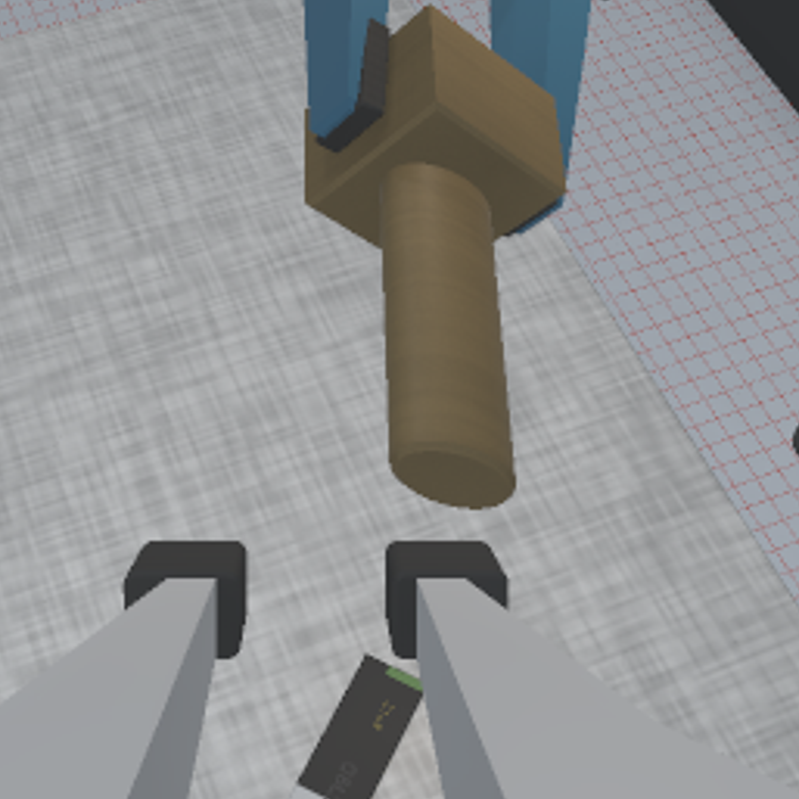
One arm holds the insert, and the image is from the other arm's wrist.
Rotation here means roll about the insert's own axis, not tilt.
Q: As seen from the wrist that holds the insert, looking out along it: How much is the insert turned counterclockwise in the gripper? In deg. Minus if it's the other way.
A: 7
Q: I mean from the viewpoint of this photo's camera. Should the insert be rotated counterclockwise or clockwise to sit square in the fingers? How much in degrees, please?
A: 7° counterclockwise
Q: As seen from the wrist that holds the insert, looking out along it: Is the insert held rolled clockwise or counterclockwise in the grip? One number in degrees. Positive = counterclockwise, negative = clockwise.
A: 7
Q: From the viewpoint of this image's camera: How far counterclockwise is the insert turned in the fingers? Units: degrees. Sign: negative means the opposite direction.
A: -7
